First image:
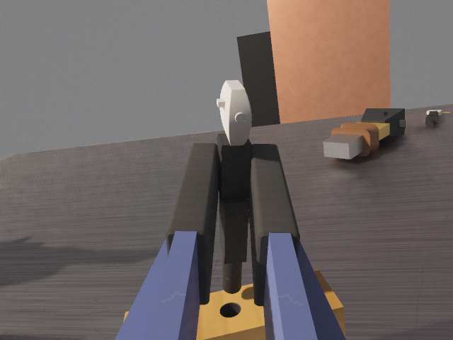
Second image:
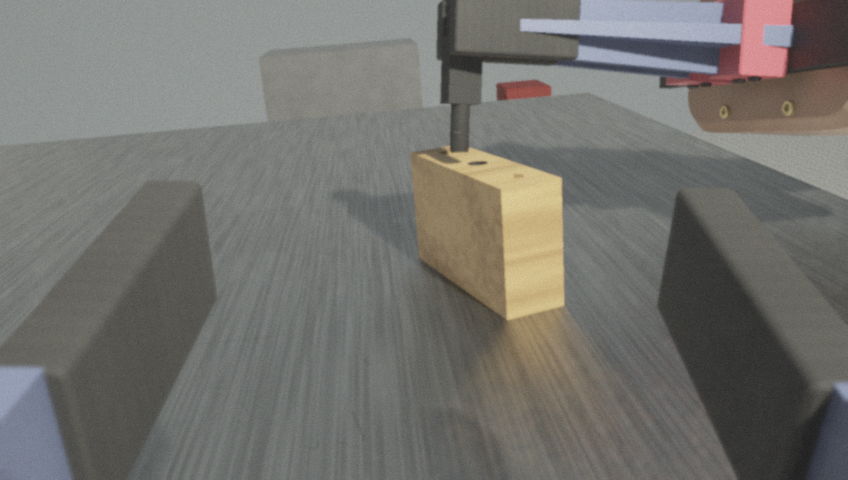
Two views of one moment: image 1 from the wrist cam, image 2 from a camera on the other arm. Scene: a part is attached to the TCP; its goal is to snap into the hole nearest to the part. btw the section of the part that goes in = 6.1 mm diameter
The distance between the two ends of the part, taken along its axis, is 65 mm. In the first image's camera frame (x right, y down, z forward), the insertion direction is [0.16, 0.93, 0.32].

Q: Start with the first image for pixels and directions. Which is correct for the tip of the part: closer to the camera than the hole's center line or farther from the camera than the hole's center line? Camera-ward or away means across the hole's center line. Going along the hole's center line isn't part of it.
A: Farther
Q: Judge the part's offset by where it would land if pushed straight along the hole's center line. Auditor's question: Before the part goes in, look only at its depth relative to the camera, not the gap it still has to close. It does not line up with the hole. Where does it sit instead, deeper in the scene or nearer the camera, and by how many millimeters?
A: Deeper in the scene, 5 mm
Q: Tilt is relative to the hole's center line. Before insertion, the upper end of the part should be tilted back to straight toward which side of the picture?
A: Left
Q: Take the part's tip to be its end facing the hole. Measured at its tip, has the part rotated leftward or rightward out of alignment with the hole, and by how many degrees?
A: Leftward, 8°
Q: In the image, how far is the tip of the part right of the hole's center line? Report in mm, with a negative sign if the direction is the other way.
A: 2
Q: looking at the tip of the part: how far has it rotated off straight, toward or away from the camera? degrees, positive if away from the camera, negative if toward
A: +10°
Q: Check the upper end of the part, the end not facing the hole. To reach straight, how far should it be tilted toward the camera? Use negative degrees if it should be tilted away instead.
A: -10°
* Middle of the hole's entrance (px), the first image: (230, 309)
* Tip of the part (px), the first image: (231, 286)
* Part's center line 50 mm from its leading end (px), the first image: (234, 143)
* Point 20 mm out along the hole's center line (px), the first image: (219, 254)
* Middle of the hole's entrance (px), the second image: (477, 163)
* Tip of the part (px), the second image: (459, 152)
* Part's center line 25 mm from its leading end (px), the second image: (461, 72)
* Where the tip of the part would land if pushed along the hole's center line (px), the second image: (459, 164)
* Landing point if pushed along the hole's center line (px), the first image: (233, 297)
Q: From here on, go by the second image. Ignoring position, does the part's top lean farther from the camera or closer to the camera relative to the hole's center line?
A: Farther
